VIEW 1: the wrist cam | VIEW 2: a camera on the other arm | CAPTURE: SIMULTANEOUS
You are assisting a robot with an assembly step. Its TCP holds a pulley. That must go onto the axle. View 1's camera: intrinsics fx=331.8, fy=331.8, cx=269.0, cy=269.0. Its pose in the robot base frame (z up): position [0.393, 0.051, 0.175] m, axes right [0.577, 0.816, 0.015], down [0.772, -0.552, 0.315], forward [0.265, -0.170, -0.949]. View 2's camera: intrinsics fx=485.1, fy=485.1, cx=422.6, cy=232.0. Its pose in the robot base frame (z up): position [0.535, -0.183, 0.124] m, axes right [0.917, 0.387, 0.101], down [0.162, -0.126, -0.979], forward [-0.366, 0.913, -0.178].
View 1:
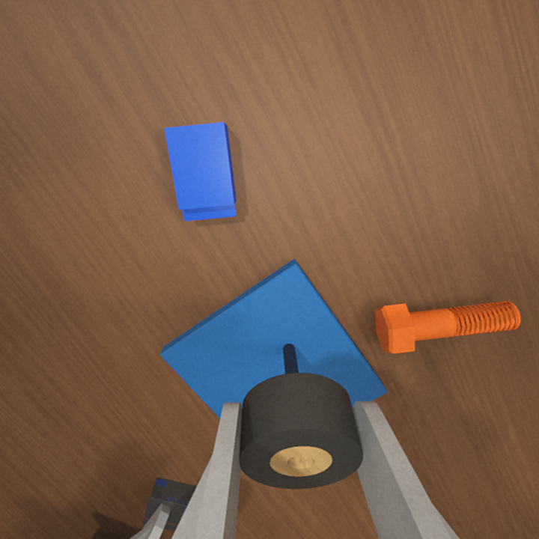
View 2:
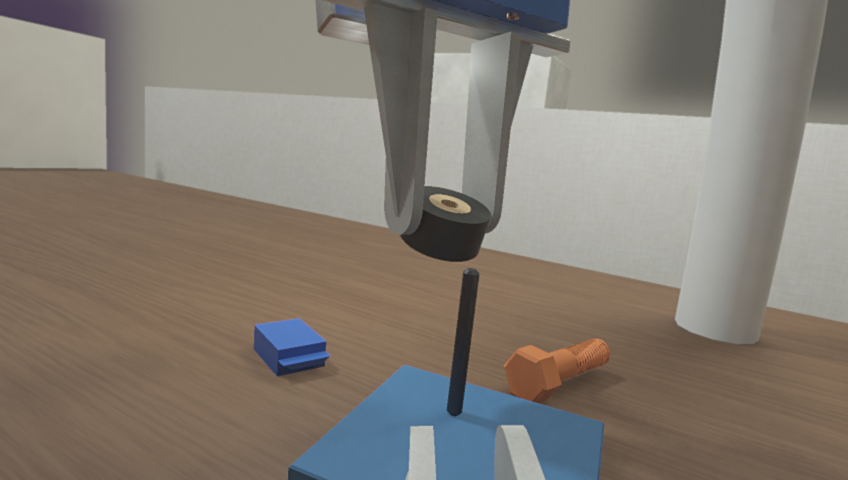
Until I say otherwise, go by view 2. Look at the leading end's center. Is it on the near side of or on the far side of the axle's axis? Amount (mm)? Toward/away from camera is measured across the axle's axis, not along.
far side, 16 mm

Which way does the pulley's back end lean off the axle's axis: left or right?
right

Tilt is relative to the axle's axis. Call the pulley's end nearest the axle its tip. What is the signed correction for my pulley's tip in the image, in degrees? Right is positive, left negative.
10°

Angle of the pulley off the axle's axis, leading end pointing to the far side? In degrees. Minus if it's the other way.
14

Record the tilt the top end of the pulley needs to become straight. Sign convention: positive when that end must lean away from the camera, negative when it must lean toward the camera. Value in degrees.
14°
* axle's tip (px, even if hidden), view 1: [300, 438]
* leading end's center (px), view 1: [295, 405]
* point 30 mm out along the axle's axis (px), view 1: [311, 520]
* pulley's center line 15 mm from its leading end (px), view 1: [299, 450]
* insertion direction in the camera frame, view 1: [-0.01, -0.31, 0.95]
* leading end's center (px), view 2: [438, 241]
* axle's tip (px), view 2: [471, 269]
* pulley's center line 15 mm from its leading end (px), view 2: [447, 210]
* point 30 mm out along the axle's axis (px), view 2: [480, 196]
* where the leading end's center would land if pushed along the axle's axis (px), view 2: [436, 256]
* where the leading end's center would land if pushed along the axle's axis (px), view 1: [294, 391]
